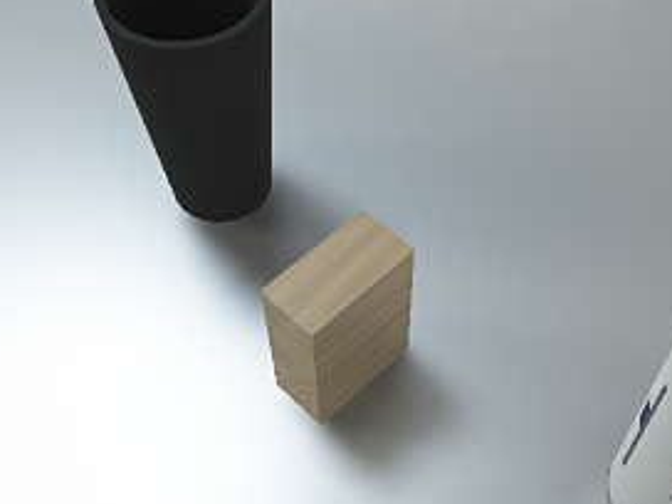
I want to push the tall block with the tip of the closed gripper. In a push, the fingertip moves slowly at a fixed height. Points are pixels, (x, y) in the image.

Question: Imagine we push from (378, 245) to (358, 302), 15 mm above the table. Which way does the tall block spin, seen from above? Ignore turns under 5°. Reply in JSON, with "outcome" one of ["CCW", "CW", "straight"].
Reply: {"outcome": "straight"}
